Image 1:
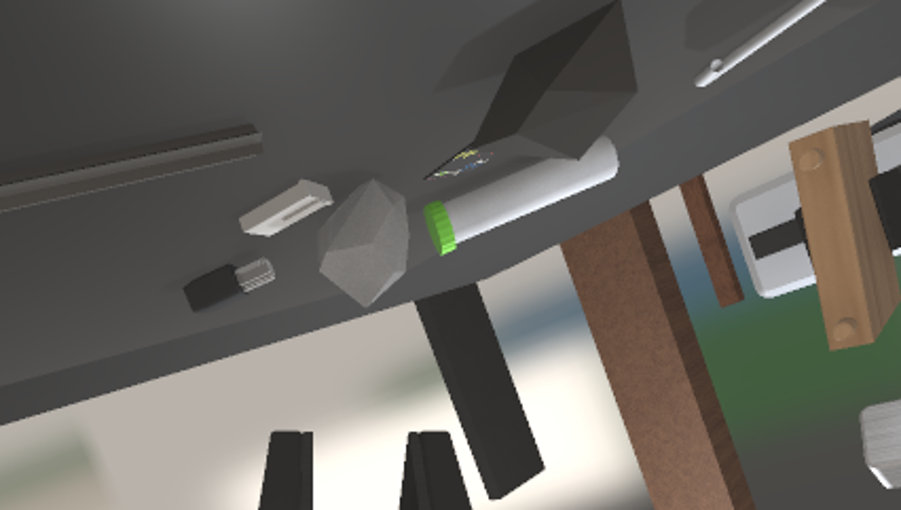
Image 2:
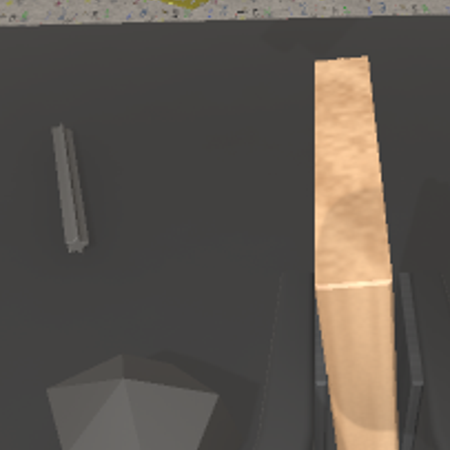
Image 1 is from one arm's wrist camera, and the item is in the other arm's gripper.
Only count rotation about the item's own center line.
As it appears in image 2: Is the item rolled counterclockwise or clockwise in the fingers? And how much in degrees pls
5.8° counterclockwise
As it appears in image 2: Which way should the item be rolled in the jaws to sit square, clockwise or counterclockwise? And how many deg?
5.8° clockwise
